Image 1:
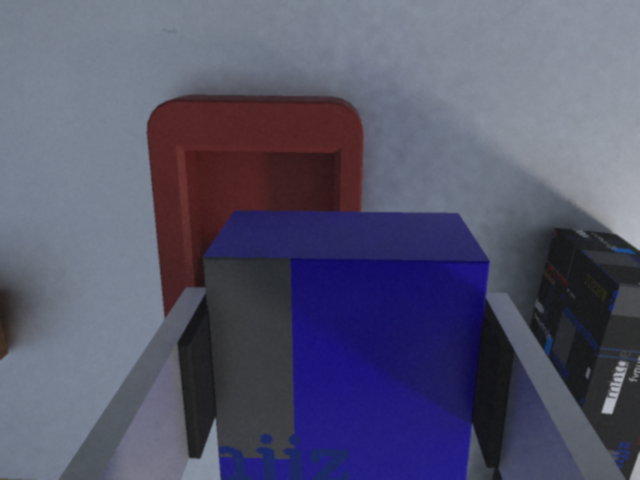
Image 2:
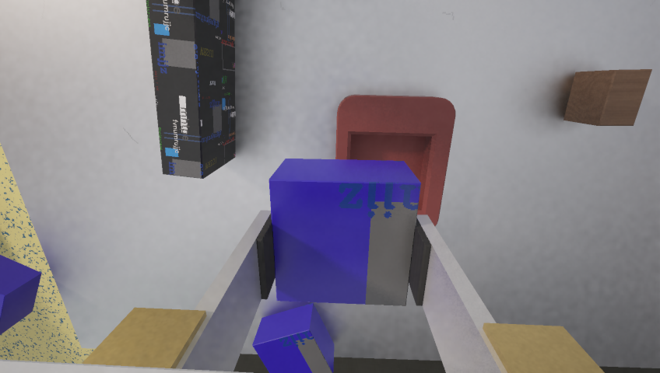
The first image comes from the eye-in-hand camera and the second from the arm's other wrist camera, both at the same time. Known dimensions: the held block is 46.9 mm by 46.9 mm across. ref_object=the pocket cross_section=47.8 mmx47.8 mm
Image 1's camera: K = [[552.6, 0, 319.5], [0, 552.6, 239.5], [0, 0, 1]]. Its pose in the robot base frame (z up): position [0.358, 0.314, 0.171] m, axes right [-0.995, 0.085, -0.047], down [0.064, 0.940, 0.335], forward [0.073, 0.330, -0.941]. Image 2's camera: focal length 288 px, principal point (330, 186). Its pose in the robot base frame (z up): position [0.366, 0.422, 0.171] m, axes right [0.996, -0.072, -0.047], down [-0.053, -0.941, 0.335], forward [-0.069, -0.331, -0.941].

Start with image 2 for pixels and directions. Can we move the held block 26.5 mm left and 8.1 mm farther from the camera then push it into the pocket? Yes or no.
No. That move goes the wrong way. Shift the held block 26.5 mm right and 8.1 mm farther from the camera. Then slide it straight in.
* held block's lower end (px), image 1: (344, 311)
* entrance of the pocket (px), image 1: (260, 225)
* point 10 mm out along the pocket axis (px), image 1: (255, 235)
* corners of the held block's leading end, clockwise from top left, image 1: (234, 209), (458, 212), (441, 402), (245, 397)
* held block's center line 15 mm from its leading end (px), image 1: (343, 345)
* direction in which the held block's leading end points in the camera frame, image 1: [0.05, -0.33, 0.94]
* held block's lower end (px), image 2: (342, 212)
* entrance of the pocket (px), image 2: (388, 174)
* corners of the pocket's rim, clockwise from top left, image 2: (351, 134), (433, 137), (422, 211), (347, 208)
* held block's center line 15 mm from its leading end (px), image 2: (342, 229)
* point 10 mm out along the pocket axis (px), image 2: (390, 179)
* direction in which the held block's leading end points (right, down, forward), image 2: [0.05, -0.33, 0.94]
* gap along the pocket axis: 59.1 mm
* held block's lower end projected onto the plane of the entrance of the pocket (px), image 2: (343, 172)
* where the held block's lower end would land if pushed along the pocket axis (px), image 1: (345, 228)
